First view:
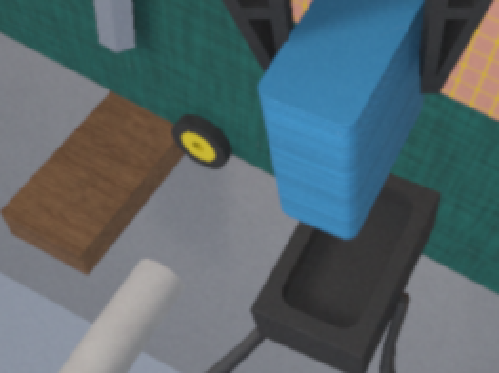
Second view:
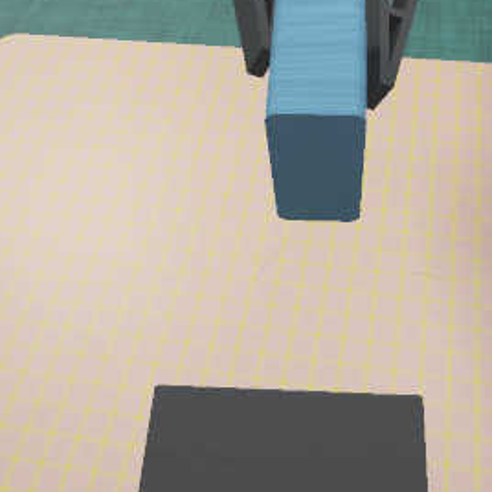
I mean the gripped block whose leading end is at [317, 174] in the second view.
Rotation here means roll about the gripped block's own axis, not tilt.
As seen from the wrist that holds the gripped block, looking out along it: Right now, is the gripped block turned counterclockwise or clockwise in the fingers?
clockwise
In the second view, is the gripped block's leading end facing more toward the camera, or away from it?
toward
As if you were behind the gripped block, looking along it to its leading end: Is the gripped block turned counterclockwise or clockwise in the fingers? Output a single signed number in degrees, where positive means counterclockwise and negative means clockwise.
-25
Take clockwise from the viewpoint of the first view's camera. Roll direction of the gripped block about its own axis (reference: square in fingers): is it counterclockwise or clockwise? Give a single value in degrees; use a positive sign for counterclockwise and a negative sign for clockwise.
-25
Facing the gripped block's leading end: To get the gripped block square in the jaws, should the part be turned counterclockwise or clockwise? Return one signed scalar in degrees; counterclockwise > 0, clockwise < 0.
-25
